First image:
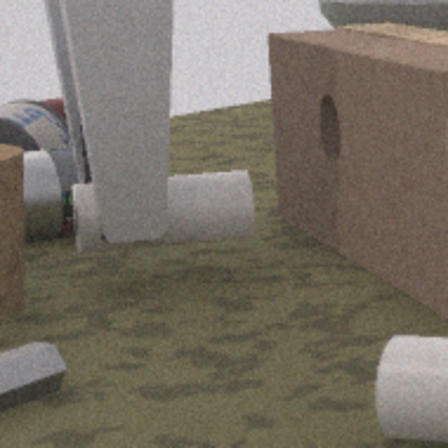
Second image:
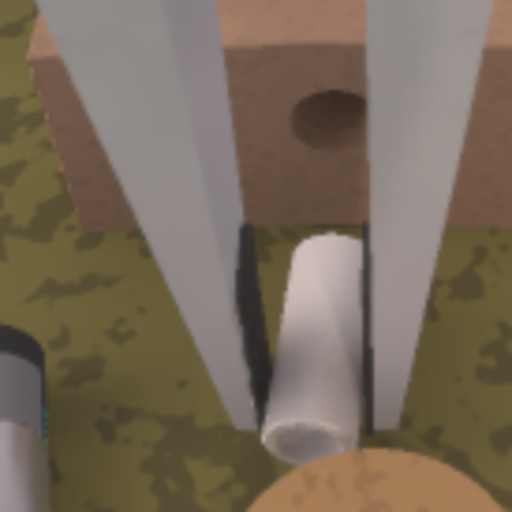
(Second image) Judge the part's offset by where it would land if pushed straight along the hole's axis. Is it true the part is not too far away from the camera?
No

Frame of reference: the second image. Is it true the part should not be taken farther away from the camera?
Yes

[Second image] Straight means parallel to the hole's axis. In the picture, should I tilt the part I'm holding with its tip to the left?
Yes

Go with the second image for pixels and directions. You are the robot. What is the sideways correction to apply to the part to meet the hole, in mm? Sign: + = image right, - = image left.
-0.9 mm

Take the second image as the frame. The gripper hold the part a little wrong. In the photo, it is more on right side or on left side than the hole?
Right side
